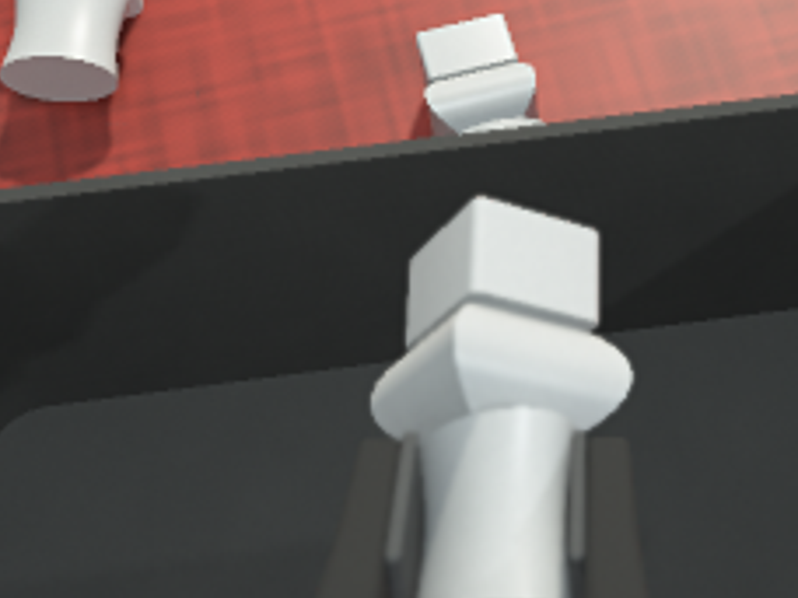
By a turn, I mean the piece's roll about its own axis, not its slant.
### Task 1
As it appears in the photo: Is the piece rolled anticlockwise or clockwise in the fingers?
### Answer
Clockwise
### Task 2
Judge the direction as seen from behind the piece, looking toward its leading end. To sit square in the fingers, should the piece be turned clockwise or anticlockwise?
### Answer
Anticlockwise
